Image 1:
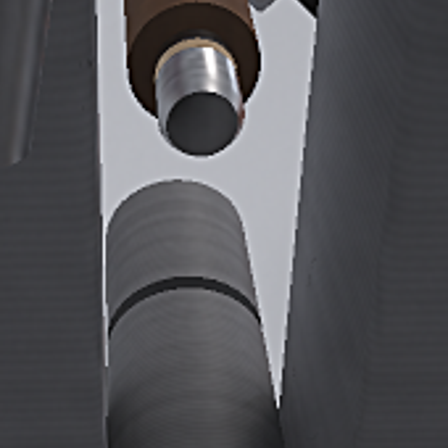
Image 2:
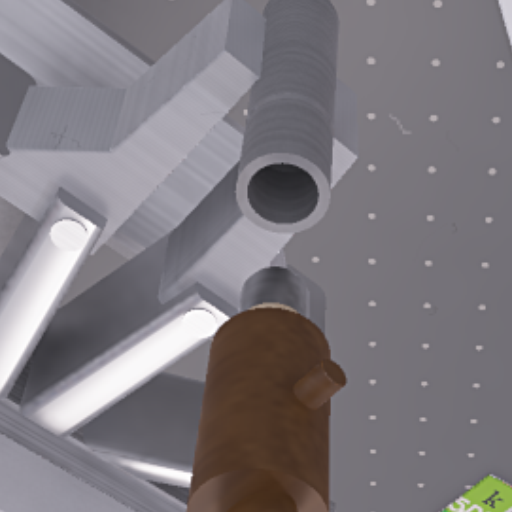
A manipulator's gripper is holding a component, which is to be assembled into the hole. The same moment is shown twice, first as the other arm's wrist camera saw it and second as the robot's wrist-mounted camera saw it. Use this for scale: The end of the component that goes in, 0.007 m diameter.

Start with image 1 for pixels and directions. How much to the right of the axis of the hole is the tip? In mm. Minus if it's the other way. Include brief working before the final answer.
Tip at (202, 124), hole at (174, 239)
Gap along the axis ≈ 11.1 mm
Pushed straight in, it lands at (213, 198)
Its miss has a component of 44.0 px to the right
Scale that way ≈ 13.93 px/mm
Offset = 44.0 / 13.93 = 3.2 mm
=> 3.2

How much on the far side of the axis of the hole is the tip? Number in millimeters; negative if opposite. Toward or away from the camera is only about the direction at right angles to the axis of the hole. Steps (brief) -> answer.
Image 1: tip at (202, 124), hole at (174, 239)
Image 2: tip at (275, 289), hole at (283, 194)
Let g be the gap along the axis, d the offset away from image 1's camera, and s the offset to the right in image 1
s ≈ 3.2 mm
In image 1 it looks 8.8 mm out along the axis: 0.55 g - 0.83 d + 0.03 s = 8.8
In image 2 it looks 0.2 mm across the axis (right is positive): 0.68 d + 0.73 s = 0.2
Solving: g = 11.1 mm, d = -3.1 mm
=> -3.1

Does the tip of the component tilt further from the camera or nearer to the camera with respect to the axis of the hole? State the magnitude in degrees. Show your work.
Tip at (202, 124)
20 mm back along its center line: (188, 25)
If it were straight, that would be at (186, 23)
The difference has a component of 2.1 px further from the camera
At about 10.25 px/mm, that's 2.1 / 10.25 = 0.2 mm
Its back end leans asin(0.2 / 20) = 1° that way, so its tip points nearer to the camera
=> Nearer, 1°
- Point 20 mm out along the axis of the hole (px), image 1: (162, 112)
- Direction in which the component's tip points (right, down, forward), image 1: [0.00, 0.62, -0.79]
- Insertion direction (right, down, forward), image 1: [0.01, 0.63, -0.78]
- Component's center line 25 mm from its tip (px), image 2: (262, 457)
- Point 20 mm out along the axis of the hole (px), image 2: (271, 307)
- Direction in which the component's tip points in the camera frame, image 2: [-0.02, -0.65, 0.76]
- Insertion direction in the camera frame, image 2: [-0.01, -0.65, 0.76]
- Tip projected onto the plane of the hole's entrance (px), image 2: (281, 228)
